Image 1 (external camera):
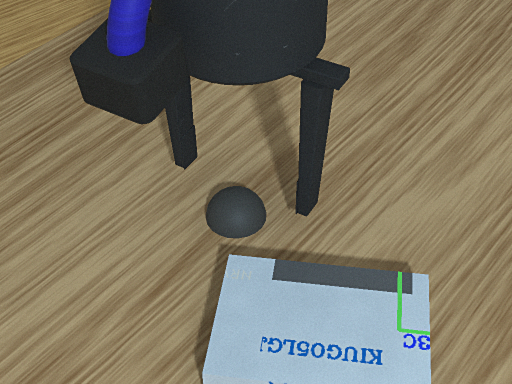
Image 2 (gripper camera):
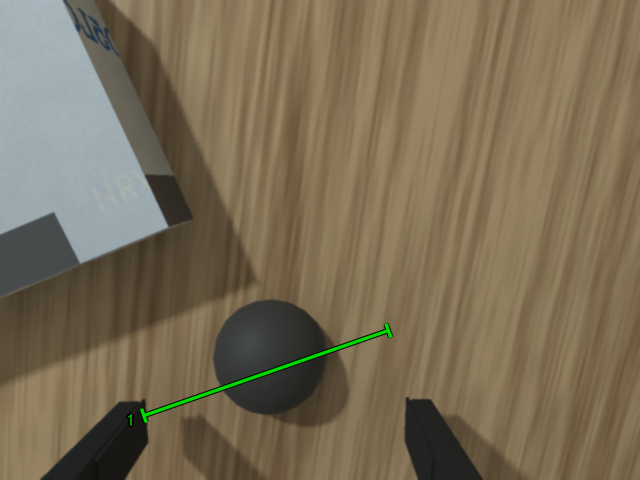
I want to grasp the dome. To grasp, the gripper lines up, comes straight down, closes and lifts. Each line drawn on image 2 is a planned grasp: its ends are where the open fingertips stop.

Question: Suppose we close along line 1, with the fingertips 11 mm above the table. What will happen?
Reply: It slips out of the fingers as they lift.
